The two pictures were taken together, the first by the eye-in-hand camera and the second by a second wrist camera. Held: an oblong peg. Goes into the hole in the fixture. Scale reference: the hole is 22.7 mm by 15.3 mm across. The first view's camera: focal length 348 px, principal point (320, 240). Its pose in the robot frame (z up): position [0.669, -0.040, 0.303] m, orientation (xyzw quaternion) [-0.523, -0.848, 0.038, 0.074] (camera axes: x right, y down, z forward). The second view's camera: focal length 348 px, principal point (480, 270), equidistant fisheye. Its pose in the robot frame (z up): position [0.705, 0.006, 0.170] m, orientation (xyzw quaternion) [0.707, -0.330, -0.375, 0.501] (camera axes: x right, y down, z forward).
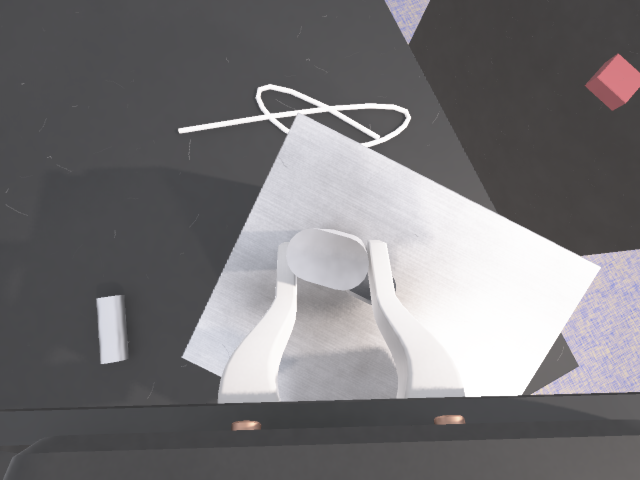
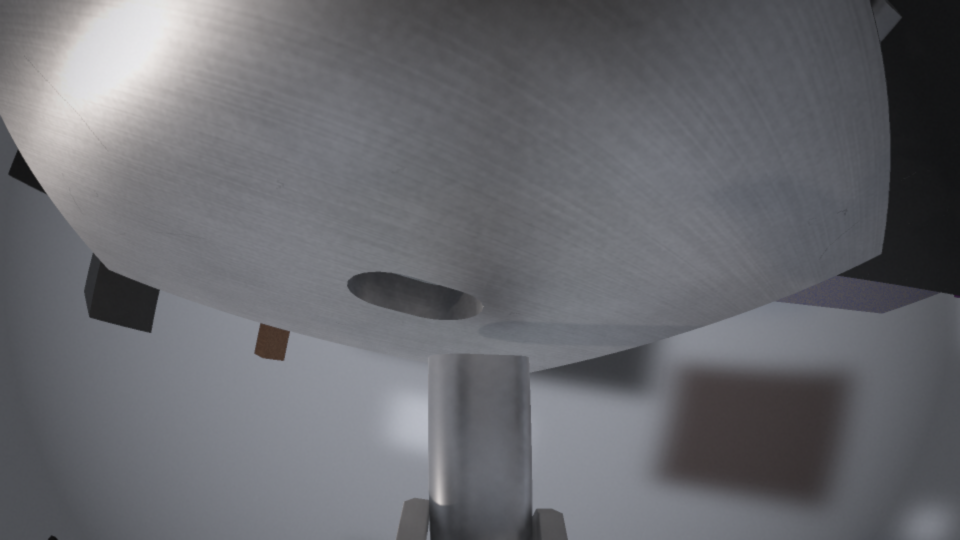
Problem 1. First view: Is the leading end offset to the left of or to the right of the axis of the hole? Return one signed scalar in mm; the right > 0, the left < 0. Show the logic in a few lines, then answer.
Leading end at (339, 248), hole at (368, 283)
Gap along the axis ≈ 5.5 mm
Pushed straight in, it lands at (338, 246)
Its miss has a component of 30.2 px to the left
Scale that way ≈ 2.51 px/mm
Offset = 30.2 / 2.51 = 12.0 mm
=> -12.0
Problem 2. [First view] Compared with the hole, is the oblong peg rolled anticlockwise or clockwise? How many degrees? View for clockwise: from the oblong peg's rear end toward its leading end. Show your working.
Across its leading end, its midline runs from (314, 241) to (364, 255)
Matched to the hole, that would run from (316, 236) to (362, 260)
So it's rolled about 12° anticlockwise
=> 12° anticlockwise
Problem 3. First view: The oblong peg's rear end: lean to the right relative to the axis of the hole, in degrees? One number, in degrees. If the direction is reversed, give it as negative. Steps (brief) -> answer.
Leading end at (339, 248)
50 mm back along its center line: (327, 259)
If it were straight, that would be at (341, 276)
The difference has a component of 14.7 px to the left
At about 4.18 px/mm, that's 14.7 / 4.18 = 3.5 mm
Its rear end leans asin(3.5 / 50) = 4° that way, so its leading end points to the right
=> -4
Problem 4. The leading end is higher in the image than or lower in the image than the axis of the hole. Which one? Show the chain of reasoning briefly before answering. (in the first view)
Leading end at (339, 248), hole at (368, 283)
Gap along the axis ≈ 5.5 mm
Pushed straight in, it lands at (338, 246)
Its miss has a component of 36.6 px toward the top of the picture
Scale that way ≈ 2.46 px/mm
Offset = 36.6 / 2.46 = 14.9 mm
=> higher
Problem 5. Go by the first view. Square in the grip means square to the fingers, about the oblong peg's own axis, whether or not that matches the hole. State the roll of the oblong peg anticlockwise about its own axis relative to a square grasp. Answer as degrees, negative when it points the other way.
-17
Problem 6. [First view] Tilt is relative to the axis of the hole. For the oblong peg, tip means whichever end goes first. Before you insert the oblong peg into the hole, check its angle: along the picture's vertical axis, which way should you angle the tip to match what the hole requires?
Up
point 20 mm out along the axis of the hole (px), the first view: (374, 297)
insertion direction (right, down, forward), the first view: [0.04, -0.11, 0.99]
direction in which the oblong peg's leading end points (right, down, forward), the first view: [0.11, -0.03, 0.99]
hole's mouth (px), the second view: (415, 299)
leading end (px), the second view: (479, 358)
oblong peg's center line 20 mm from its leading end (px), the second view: (481, 460)
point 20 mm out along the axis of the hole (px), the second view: (402, 426)
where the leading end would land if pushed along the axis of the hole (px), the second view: (481, 331)
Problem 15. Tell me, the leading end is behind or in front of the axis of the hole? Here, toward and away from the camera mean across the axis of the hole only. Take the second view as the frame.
behind
